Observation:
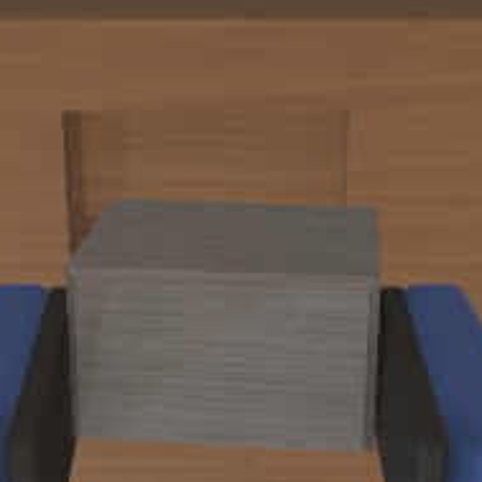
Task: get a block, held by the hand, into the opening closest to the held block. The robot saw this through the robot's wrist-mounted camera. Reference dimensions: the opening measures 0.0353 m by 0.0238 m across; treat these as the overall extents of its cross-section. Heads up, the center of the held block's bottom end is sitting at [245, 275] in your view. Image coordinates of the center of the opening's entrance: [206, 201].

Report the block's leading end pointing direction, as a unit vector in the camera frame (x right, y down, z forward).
[0.11, -0.29, 0.95]
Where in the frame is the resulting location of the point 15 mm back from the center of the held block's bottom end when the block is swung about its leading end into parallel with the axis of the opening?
[247, 337]
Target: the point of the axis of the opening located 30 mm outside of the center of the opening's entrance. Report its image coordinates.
[202, 305]
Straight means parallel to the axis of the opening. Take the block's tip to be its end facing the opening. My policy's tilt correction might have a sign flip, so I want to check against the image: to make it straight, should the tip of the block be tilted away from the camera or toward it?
The tip should be tilted toward the camera.
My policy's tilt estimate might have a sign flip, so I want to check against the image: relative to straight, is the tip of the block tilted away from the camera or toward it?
The tip is tilted away from the camera.
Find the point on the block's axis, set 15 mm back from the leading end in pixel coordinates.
[231, 322]
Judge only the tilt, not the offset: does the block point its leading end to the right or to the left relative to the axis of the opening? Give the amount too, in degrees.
6 degrees right
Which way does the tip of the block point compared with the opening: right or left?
Right
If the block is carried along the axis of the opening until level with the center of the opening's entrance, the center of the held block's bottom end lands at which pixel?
[242, 205]
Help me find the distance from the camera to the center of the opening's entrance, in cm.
16.3 cm
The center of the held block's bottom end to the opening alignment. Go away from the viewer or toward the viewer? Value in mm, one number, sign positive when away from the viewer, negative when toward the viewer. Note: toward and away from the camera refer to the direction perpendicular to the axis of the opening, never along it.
-0.5
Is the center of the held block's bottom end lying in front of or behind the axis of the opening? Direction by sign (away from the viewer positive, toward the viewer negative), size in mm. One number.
0.5
